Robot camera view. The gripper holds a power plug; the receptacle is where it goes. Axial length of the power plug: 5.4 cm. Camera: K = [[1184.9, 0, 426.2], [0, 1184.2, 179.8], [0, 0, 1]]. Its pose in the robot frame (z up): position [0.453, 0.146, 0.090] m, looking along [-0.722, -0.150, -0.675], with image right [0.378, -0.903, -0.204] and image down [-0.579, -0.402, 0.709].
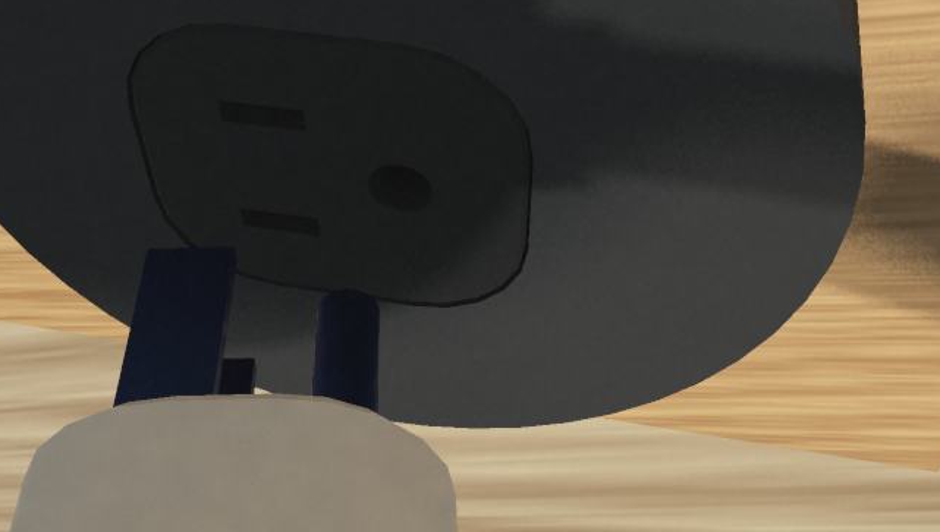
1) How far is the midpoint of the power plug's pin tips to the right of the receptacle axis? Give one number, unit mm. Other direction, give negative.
-0.9
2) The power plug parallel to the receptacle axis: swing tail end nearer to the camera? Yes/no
no
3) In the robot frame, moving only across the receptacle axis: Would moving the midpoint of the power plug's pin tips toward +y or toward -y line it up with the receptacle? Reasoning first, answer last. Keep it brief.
Move to the right ≈ 0.9 mm, along [0.10, -1.00, 0.00]
Move further from the camera ≈ -2.1 mm, along [-1.00, -0.10, 0.00]
y: 0.9 × -1.0 + -2.1 × -0.1 = -0.7 mm
Answer: -y
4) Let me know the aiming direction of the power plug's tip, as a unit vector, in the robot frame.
[-0.15, 0.17, -0.97]
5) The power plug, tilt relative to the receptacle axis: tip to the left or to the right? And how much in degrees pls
left, 11°
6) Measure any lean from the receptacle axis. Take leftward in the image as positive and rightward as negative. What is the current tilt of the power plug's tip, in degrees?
11°
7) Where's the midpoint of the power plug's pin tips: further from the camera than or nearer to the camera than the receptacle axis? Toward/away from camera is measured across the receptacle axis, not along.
further
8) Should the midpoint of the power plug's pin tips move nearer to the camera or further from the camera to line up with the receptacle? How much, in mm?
nearer, 2.1 mm
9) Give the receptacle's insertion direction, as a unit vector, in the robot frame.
[0.00, 0.00, -1.00]
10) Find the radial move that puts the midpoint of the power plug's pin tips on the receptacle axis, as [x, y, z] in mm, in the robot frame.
[2.2, -0.6, 0.0]
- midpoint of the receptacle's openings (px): (330,179)
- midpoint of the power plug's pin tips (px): (272,307)
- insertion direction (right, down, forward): [0.20, -0.71, 0.67]
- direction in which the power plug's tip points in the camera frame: [-0.02, -0.67, 0.74]
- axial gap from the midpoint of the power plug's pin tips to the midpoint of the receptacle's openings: 12.5 mm
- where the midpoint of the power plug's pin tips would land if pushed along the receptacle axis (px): (315,191)
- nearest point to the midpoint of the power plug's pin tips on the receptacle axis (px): (288,296)
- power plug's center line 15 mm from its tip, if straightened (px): (208,478)
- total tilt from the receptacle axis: 13°
